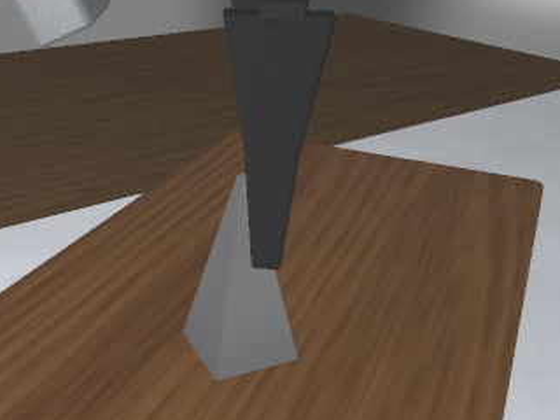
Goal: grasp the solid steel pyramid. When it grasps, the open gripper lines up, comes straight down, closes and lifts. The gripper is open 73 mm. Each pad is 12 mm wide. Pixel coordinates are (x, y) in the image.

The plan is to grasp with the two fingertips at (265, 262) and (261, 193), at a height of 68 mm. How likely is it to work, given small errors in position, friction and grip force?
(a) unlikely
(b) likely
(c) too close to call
c
